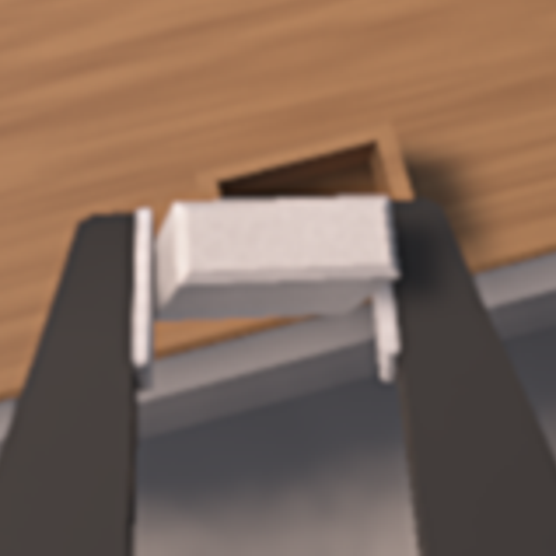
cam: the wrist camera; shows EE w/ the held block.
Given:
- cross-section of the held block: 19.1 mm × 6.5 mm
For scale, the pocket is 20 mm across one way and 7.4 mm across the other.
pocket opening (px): (304, 191)
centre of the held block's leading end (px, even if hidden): (246, 283)
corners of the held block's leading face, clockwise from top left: (159, 260), (329, 254), (334, 306), (160, 313)
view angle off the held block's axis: 14 degrees
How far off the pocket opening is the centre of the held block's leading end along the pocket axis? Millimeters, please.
Unclear from nearly end-on: probably 11 to 29 mm. A side view would help.
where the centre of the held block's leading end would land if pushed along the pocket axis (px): (250, 311)
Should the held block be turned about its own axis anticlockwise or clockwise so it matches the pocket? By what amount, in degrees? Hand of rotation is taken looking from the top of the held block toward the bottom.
10 degrees anticlockwise
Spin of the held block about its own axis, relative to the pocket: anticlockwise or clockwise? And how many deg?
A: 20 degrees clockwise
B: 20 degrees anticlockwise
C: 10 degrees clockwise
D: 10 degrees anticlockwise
C
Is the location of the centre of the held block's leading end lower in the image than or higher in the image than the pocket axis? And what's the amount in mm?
12.8 mm lower
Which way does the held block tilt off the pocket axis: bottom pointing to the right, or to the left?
left
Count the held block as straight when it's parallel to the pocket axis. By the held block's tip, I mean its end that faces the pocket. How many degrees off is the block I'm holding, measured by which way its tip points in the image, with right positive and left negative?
-11°
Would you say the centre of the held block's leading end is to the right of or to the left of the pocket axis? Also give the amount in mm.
6.6 mm left
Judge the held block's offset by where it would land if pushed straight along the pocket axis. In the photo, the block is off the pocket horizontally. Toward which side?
The left side
